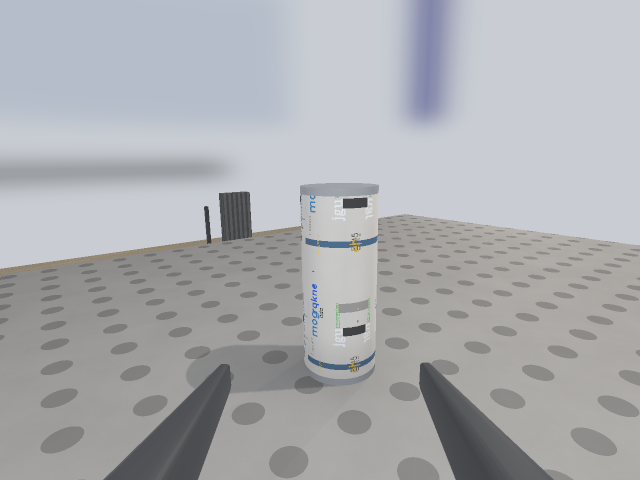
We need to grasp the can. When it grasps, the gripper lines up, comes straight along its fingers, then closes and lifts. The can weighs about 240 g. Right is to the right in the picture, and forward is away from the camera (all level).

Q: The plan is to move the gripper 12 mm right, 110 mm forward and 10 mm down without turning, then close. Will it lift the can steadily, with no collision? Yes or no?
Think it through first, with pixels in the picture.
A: Open fingertips: (287, 295) and (393, 294)
Their height above the table: 57 mm
Way in: clear.
The fingers overlap it by 21 mm from their tips.
Width at the pads: 51 mm
Once gripped, the pads press on it about 10° from head-on.
Weight: about 240 g
Center of mass: (339, 279)
The pads can hold that.
Answer: Yes

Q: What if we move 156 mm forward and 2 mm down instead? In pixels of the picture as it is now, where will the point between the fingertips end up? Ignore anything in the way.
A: (322, 266)

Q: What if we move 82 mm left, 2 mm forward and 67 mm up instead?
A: (97, 209)
